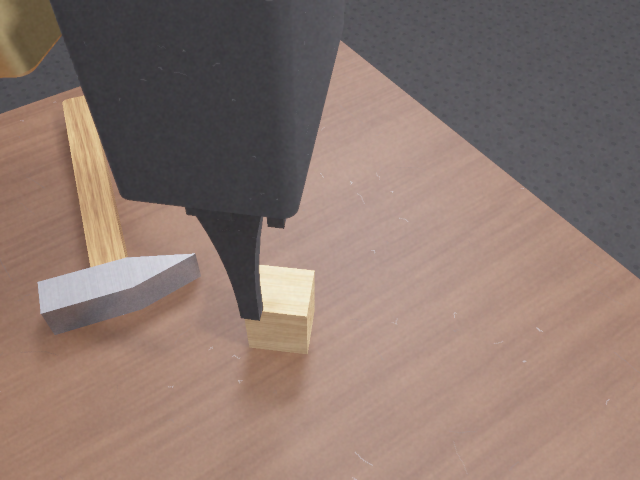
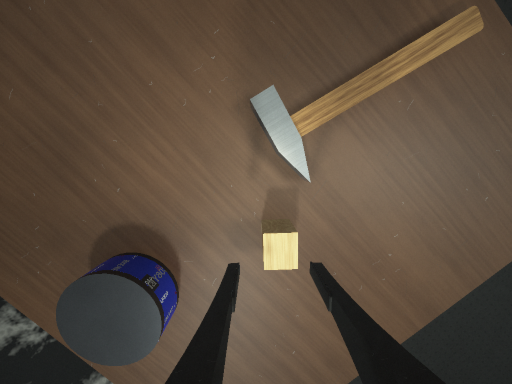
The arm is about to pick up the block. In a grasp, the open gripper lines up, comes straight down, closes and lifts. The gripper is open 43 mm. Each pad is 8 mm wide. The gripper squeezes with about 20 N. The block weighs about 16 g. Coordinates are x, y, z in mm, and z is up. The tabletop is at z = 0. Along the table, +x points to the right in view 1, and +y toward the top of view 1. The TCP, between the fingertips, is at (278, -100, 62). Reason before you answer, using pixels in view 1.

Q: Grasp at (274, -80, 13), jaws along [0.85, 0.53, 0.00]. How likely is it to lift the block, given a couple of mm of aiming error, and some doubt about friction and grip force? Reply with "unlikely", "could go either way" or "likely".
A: Open fingertips: (228, 313) and (302, 276)
Their height above the table: 13 mm
Way in: clear.
The fingers overlap it by 22 mm from their tips.
They meet a corner or a slope.
That's too steep for friction to hold.
Answer: unlikely
